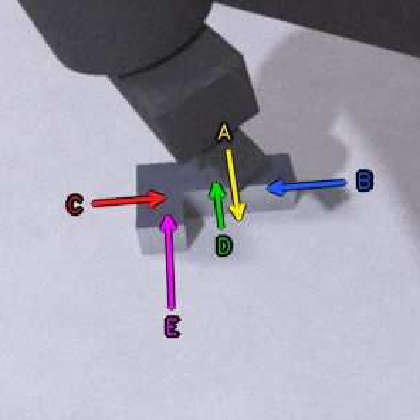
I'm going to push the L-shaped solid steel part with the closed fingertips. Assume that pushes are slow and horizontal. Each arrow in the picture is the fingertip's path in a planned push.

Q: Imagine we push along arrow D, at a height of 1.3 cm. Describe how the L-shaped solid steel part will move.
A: It slides, and turns counterclockwise by about 15° (seen from above).
